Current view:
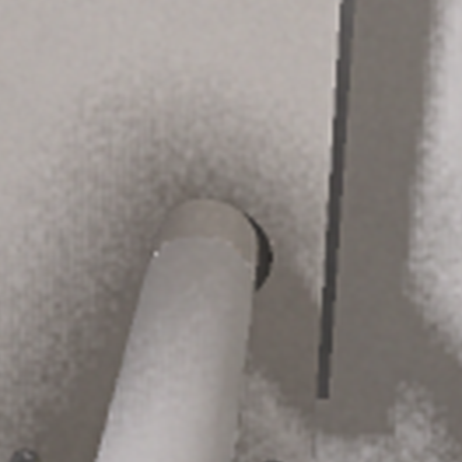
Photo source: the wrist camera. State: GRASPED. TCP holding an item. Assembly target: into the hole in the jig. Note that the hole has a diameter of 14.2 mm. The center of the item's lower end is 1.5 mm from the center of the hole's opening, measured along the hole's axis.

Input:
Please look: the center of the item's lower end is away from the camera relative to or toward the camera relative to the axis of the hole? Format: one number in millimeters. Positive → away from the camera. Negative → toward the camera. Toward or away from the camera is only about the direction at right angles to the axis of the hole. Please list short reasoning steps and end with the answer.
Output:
Leading end at x=207, y=242, hole at x=217, y=256
Gap along the axis ≈ 1.5 mm
Pushed straight in, it lands at x=208, y=237
Its miss has a component of 17.3 px toward the camera
Scale that way ≈ 7.0 px/mm
Offset = 17.3 / 7.0 = 2.5 mm
So: -2.5
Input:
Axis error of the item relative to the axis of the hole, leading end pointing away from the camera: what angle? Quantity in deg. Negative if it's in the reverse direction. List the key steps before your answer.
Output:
Leading end at x=207, y=242
30 mm back along its center line: x=182, y=372
If it were straight, that would be at x=185, y=362
The difference has a component of 9.6 px away from the camera
At about 7.94 px/mm, that's 9.6 / 7.94 = 1.2 mm
Its tail end leans asin(1.2 / 30) = 2° that way, so its leading end points toward the camera
So: -2
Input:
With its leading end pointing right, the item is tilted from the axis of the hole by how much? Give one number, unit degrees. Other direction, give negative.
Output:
0
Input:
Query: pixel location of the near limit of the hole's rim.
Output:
x=226, y=206
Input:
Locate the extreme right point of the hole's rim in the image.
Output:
x=271, y=266
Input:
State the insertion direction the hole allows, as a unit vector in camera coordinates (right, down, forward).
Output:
[0.00, -0.50, 0.87]
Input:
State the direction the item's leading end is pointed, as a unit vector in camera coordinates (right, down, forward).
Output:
[0.01, -0.53, 0.85]
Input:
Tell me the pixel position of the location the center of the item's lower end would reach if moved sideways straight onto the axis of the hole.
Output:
x=216, y=261
